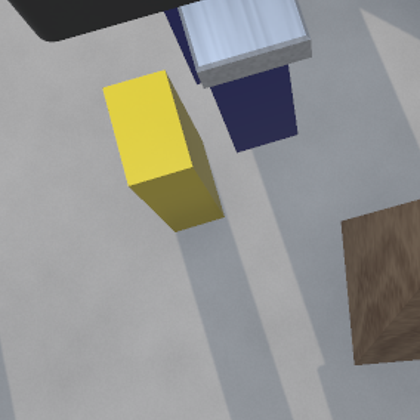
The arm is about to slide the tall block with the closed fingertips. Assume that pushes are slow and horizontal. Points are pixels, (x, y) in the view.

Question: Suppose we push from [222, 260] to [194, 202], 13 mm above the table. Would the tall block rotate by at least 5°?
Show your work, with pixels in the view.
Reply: In the view, it goes mostly up.
The center of mass is at [170, 160]. Projected to the push's height, it's at [181, 175].
The push's line passes through the center of mass.
Pushing up, through the center of mass, slides it with almost no turn.
Answer: No
